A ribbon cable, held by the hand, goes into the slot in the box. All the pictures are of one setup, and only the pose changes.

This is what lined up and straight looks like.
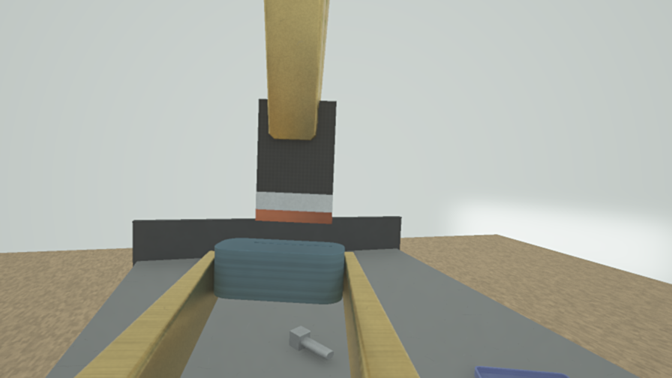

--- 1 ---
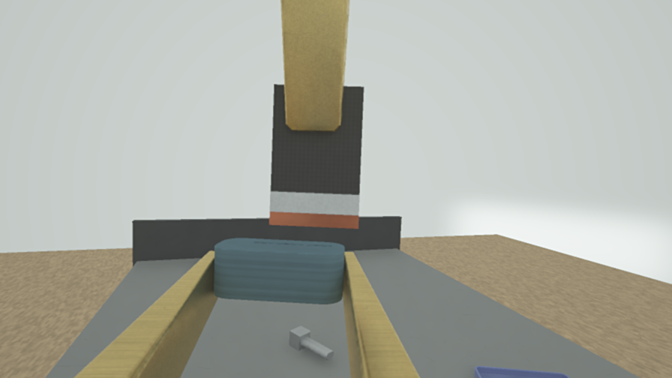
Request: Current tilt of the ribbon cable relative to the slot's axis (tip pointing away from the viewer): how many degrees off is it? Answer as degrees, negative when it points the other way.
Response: -1
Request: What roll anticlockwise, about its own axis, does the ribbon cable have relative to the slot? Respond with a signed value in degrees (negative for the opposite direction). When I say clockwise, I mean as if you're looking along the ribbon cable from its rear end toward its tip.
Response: 0
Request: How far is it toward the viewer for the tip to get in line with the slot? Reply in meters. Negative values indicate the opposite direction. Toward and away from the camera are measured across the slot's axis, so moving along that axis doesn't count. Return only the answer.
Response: -0.0170
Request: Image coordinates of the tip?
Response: (313, 226)
